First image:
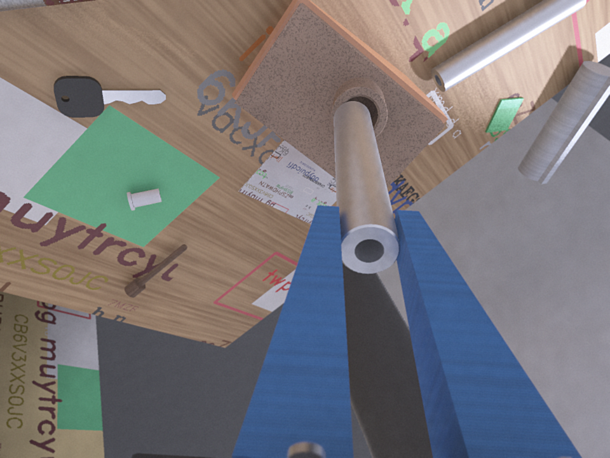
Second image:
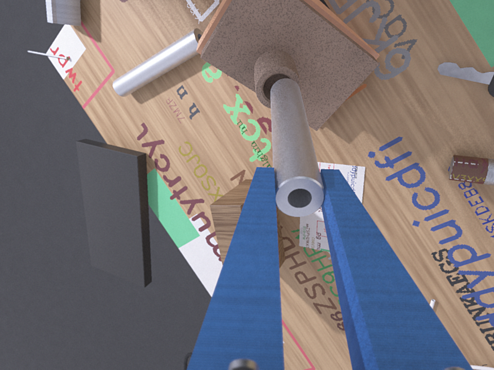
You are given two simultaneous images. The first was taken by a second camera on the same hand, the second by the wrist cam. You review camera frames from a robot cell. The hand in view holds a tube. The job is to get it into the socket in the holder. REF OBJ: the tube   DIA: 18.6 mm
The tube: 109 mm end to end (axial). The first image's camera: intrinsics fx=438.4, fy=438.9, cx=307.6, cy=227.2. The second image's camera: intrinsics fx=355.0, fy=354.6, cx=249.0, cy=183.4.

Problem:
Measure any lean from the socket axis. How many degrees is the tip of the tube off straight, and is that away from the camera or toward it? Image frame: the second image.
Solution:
7°, away from the camera
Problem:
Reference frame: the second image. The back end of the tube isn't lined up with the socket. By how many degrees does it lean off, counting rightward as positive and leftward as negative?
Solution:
-2°
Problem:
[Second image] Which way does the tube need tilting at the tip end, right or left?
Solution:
Left
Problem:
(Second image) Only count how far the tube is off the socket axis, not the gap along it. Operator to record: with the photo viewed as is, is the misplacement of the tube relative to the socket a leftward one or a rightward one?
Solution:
Rightward
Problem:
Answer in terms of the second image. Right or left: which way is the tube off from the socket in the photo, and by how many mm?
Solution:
Right, 3.6 mm
